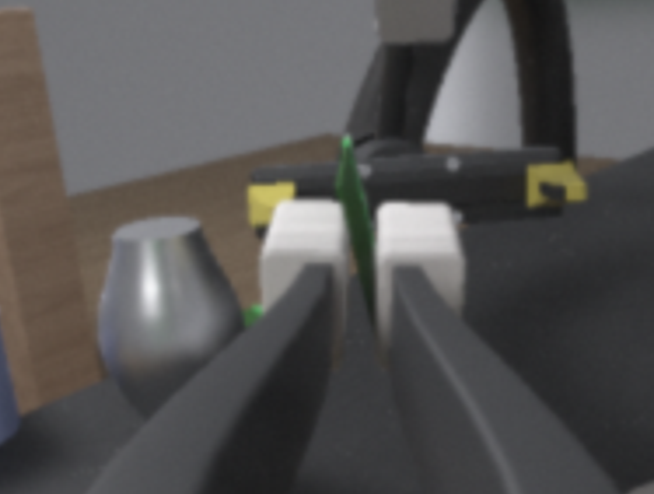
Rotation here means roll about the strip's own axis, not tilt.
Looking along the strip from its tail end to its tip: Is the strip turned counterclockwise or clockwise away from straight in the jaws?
counterclockwise

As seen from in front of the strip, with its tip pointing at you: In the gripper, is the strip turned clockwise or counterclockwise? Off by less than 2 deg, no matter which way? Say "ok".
clockwise
